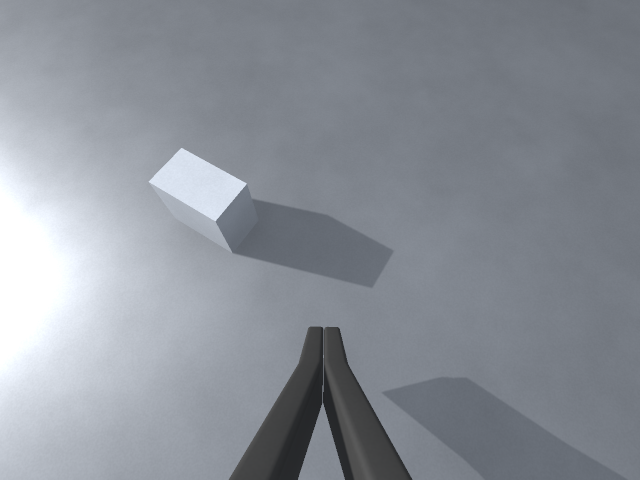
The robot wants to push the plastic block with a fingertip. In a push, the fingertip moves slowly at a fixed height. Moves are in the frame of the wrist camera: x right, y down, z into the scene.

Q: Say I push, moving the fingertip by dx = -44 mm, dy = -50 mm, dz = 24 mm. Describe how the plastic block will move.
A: It slides along with almost no turn.

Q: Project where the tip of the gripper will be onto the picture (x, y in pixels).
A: (218, 214)
